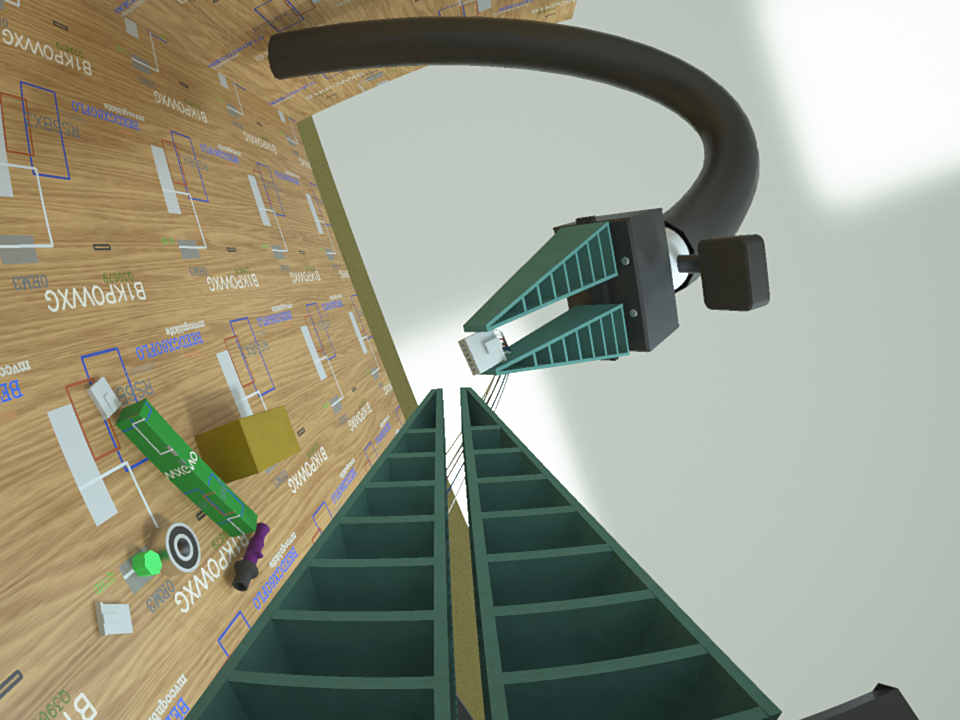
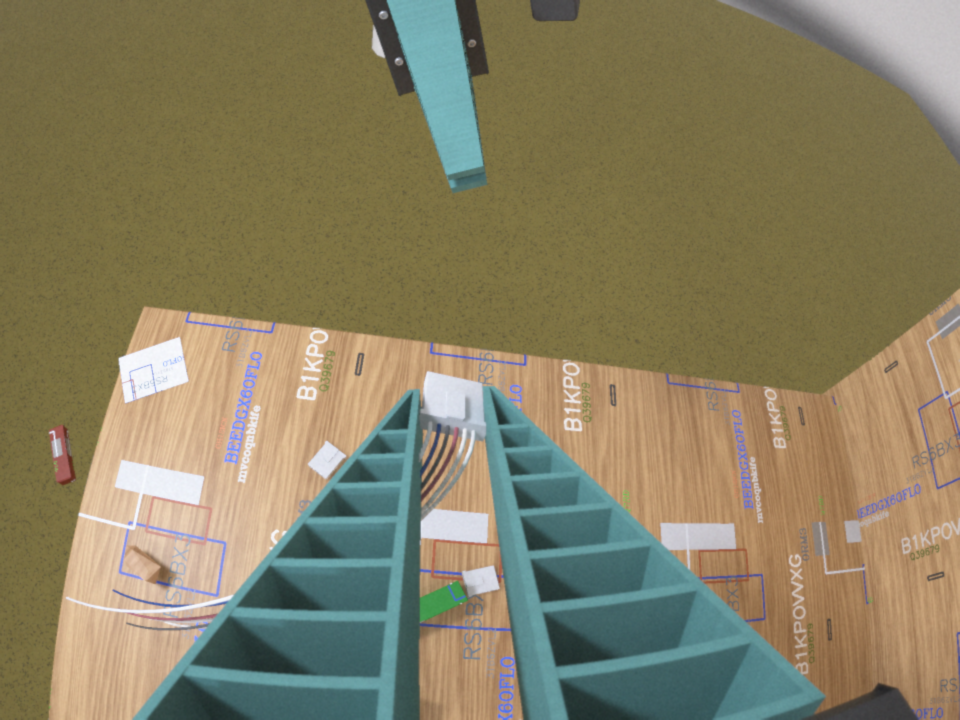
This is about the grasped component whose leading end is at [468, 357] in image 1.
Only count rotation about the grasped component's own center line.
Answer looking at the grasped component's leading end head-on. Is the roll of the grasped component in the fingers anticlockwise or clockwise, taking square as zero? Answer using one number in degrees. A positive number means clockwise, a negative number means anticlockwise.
-16
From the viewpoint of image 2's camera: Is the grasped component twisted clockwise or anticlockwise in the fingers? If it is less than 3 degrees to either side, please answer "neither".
Clockwise
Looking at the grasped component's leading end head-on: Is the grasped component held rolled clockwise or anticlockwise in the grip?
Anticlockwise
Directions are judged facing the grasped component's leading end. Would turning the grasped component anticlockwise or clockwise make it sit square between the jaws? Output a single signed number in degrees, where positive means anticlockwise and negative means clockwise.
-16
